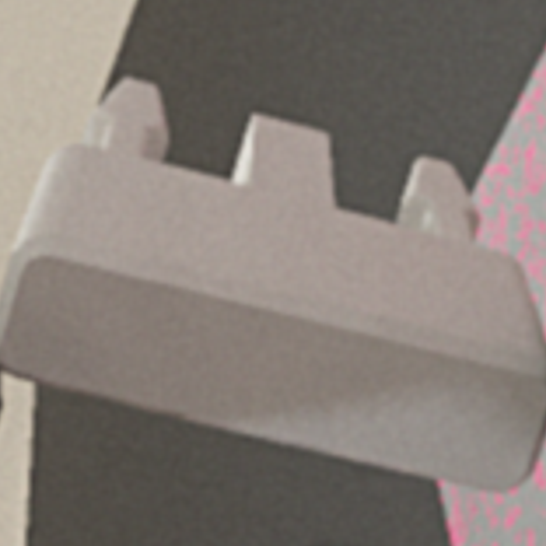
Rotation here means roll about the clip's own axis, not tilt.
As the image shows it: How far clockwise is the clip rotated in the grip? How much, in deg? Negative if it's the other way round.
+17
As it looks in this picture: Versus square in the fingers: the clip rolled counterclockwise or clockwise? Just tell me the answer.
Clockwise
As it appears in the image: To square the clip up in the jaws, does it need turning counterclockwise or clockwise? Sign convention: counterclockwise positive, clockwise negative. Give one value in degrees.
+17
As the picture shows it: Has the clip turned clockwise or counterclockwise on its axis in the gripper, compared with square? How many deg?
Clockwise, 17°
